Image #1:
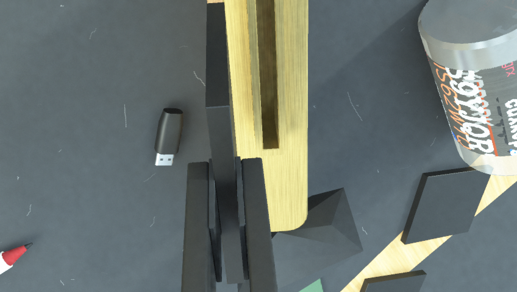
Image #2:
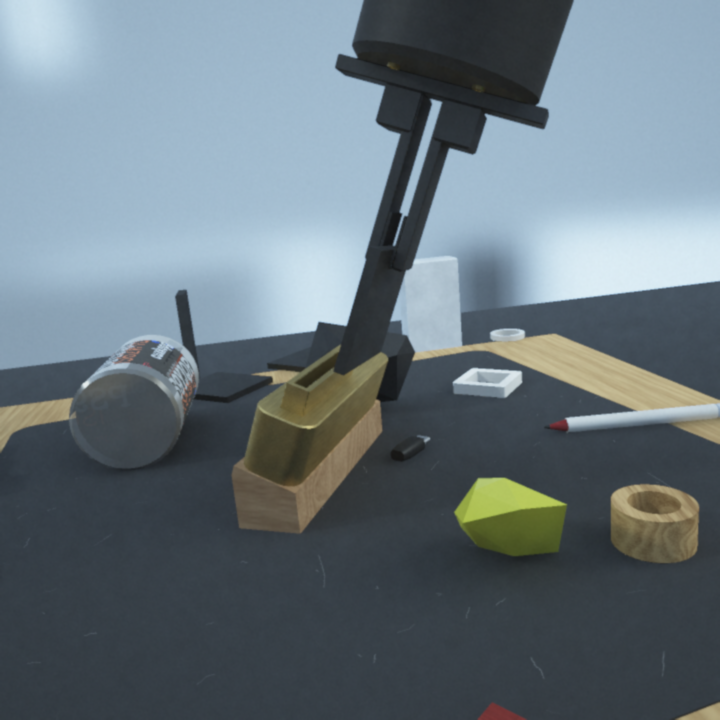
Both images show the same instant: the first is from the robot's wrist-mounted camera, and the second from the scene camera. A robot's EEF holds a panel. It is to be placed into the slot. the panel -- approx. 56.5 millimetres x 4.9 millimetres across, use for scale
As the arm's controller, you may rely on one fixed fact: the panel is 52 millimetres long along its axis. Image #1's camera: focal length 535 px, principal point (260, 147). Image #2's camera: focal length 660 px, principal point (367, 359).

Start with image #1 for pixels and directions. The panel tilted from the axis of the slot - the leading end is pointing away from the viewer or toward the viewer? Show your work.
Leading end at (223, 89)
50 mm back along its center line: (228, 200)
If it were straight, that would be at (222, 185)
The difference has a component of 16.0 px away from the viewer
At about 3.41 px/mm, that's 16.0 / 3.41 = 4.7 mm
Its rear end leans asin(4.7 / 50) = 5° that way, so its leading end points toward the viewer
Answer: Toward
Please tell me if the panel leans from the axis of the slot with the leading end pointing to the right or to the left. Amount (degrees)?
Left, 1 degree
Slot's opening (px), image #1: (268, 75)
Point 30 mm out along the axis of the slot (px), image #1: (275, 121)
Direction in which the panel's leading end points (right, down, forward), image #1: [-0.07, -0.61, 0.79]
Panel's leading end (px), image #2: (359, 361)
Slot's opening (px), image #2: (325, 366)
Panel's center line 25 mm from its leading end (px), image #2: (375, 308)
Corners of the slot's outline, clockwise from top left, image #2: (294, 382), (341, 348), (352, 352), (306, 387)
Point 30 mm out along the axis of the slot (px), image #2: (342, 305)
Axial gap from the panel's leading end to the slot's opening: 8.3 mm
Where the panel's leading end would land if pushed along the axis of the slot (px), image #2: (354, 378)
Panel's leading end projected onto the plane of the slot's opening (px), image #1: (223, 77)
